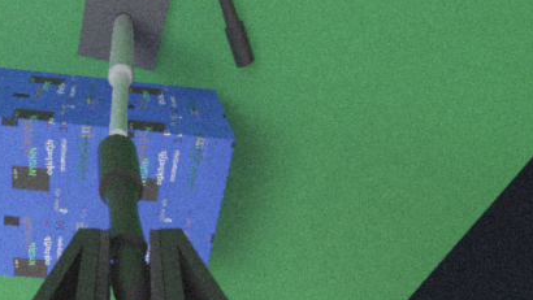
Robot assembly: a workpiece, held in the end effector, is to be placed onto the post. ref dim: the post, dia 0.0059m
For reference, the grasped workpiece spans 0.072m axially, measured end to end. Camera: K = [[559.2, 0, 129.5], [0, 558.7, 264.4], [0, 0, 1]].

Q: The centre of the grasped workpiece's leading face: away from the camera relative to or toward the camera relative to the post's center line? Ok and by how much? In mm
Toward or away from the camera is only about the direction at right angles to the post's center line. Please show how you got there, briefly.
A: Leading end at [116, 152], post at [118, 137]
Gap along the axis ≈ 20.9 mm
Pushed straight on, it lands at [118, 125]
Its miss has a component of 11.9 px toward the camera
Scale that way ≈ 2.98 px/mm
Offset = 11.9 / 2.98 = 4.0 mm
Final answer: toward, 4.0 mm
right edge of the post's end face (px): [127, 138]
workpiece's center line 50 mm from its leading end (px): [127, 247]
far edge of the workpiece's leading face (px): [116, 170]
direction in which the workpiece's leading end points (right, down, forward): [-0.06, -0.57, 0.82]
